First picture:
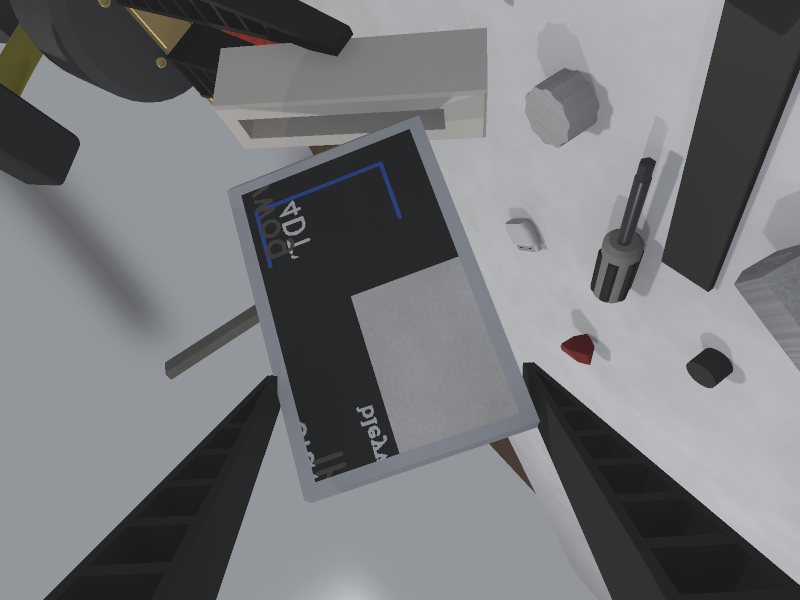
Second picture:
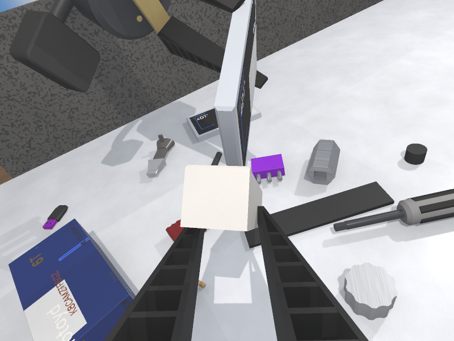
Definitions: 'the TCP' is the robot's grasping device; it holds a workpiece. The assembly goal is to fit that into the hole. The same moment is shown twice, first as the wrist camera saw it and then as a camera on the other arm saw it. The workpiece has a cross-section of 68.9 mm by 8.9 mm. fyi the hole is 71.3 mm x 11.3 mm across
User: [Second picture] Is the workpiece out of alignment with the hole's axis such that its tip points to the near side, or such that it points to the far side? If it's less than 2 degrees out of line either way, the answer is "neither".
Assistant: near side
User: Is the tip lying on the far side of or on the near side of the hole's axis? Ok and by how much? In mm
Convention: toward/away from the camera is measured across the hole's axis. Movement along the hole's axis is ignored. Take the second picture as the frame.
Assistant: 4.8 mm to the near side
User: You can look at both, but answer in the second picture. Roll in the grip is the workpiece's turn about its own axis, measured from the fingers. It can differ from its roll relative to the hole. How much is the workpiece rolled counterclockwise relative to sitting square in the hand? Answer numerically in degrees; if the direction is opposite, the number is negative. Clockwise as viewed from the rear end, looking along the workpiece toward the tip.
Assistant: 9
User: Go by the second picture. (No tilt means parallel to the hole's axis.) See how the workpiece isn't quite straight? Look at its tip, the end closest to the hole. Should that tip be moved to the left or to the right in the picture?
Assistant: Right
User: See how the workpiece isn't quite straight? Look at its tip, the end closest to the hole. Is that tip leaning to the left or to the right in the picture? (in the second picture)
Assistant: Left
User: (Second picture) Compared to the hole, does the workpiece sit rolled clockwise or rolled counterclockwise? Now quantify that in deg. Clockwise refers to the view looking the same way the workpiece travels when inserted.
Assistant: 2 degrees counterclockwise
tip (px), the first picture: [324, 156]
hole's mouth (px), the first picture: [341, 124]
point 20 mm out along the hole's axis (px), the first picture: [337, 176]
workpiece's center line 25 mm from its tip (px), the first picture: [344, 220]
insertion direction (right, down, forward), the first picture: [0.04, -0.96, 0.26]
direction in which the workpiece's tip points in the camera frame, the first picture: [-0.31, -0.91, 0.28]
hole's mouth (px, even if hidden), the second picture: [232, 179]
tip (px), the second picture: [231, 154]
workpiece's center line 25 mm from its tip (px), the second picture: [236, 116]
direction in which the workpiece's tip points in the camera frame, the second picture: [-0.13, 0.87, -0.48]
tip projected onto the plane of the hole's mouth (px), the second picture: [230, 178]
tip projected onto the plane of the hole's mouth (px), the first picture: [327, 124]
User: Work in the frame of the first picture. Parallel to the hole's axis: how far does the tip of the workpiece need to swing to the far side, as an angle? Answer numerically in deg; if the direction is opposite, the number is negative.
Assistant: -6
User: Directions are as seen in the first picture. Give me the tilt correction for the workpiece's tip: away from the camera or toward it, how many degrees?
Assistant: Toward the camera, 6°
